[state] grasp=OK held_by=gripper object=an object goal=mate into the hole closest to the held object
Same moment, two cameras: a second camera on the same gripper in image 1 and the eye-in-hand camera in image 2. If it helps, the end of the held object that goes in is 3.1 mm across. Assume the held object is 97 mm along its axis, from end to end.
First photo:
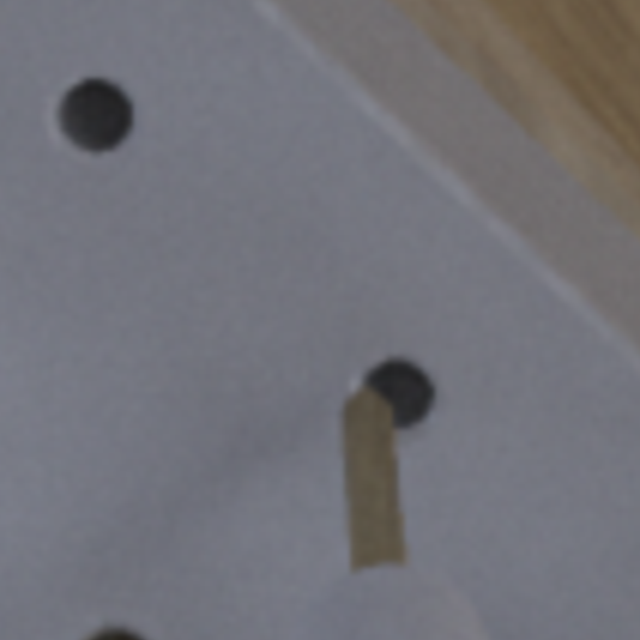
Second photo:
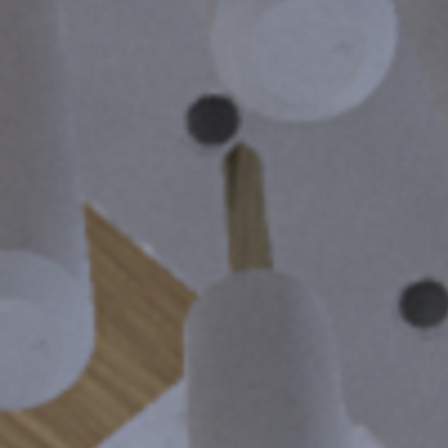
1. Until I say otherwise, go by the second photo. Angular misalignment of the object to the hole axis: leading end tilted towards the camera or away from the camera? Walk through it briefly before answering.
If it were straight, the object would be seen about 24° from end-on
It's seen about 21° from end-on
Its back end leans 24 - 21 = 3° towards the camera, so its leading end points away from the camera
So: away
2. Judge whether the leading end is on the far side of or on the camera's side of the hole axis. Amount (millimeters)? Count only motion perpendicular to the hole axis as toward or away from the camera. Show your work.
The second photo: leading end at (239, 142), hole at (213, 124)
The first photo: leading end at (363, 387), hole at (396, 398)
Let g be the gap along the axis, d the offset away from the second photo's camera, and s the offset to the right in the second photo
s ≈ 1.7 mm
In the second photo it looks 1.9 mm out along the axis: 0.4 g + 0.92 d - 0.01 s = 1.9
In the first photo it looks -0.6 mm out along the axis: 0.33 g - 0.92 d + 0.22 s = -0.6
Solving: g = 1.3 mm, d = 1.5 mm
So: far side, 1.5 mm
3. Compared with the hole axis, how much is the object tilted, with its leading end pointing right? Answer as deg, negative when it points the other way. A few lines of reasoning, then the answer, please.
Leading end at (239, 142)
50 mm back along its center line: (265, 412)
If it were straight, that would be at (305, 441)
The difference has a component of 33.7 px left
At about 15.04 px/mm, that's 33.7 / 15.04 = 2.2 mm
Its back end leans asin(2.2 / 50) = 3° that way, so its leading end points right
So: 3
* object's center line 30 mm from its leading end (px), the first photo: (382, 593)
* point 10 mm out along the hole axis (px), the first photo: (394, 454)
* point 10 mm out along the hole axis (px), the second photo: (224, 174)
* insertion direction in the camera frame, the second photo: [-0.07, -0.47, 0.88]
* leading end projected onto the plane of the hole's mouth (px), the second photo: (238, 136)
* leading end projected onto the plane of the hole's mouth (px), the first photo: (363, 380)
